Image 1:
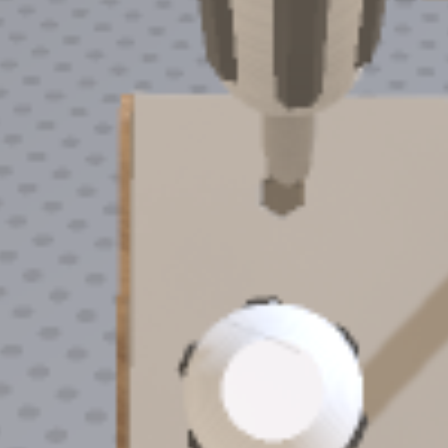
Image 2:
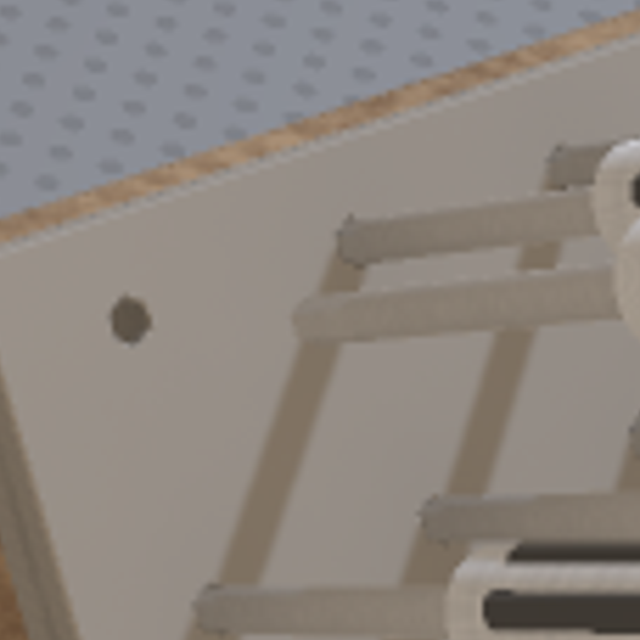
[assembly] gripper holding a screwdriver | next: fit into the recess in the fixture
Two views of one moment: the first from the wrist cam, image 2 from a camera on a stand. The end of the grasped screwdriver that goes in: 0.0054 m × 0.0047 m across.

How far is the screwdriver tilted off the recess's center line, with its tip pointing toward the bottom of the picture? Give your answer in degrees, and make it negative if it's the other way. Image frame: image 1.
0.0
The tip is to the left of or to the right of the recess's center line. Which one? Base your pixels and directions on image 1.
right
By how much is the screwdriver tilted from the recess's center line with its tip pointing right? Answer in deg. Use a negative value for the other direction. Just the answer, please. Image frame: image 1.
0.0
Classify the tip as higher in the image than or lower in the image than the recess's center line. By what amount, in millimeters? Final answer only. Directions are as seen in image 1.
lower, 2.3 mm
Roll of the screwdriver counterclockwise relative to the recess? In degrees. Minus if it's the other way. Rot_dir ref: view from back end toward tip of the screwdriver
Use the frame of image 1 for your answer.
-0.3
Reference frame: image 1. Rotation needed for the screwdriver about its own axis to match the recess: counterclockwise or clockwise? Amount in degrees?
counterclockwise, 0.3 degrees
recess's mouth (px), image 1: (281, 193)
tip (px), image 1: (288, 162)
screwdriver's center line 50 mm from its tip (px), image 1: (289, 56)
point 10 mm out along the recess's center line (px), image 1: (281, 178)
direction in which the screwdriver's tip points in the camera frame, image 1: [-0.01, 0.01, 1.00]
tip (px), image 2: (309, 321)
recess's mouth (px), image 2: (130, 321)
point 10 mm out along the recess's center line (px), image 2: (179, 316)
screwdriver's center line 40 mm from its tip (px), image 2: (552, 296)
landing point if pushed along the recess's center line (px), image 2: (142, 338)
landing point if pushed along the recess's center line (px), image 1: (288, 211)
